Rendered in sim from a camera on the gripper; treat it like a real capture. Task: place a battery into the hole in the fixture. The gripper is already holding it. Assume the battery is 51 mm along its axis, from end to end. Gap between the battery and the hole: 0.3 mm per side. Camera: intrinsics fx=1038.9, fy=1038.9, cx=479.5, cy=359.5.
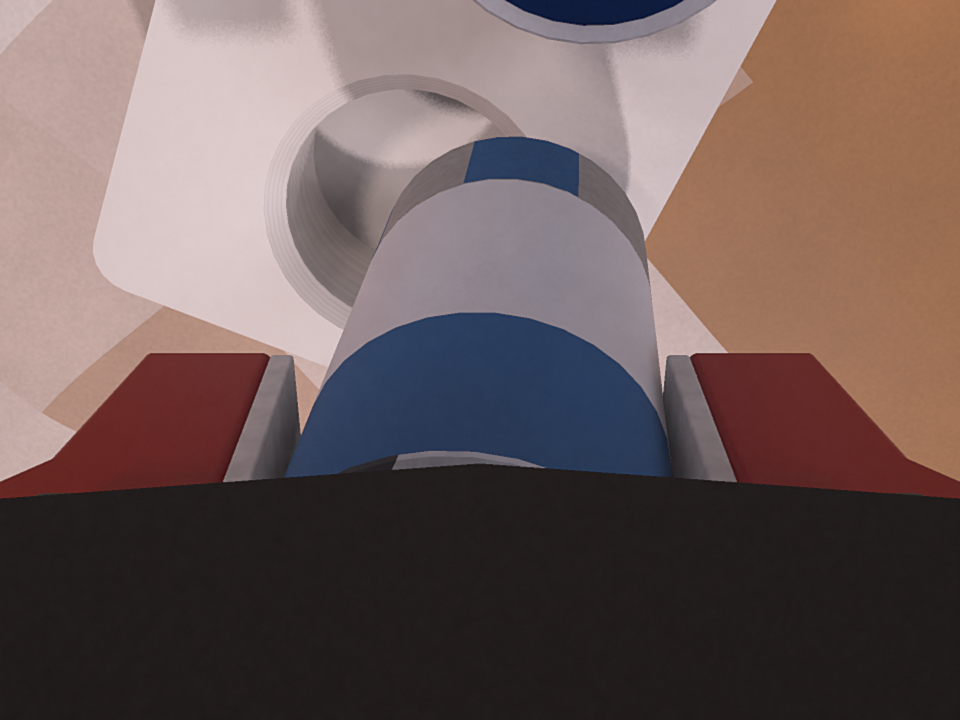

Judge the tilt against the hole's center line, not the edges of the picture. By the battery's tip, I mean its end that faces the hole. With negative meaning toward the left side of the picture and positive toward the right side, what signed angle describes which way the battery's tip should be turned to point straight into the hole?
-2.9°
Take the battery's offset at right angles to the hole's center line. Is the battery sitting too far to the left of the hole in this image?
No
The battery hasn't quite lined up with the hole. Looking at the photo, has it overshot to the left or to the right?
It has overshot to the right.
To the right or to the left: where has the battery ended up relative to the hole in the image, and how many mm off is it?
To the right, 11.2 mm
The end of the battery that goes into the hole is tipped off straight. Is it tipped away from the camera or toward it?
toward
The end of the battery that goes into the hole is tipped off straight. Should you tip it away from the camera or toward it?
away
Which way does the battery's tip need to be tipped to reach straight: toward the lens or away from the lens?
Away from the lens, by 2.4°.
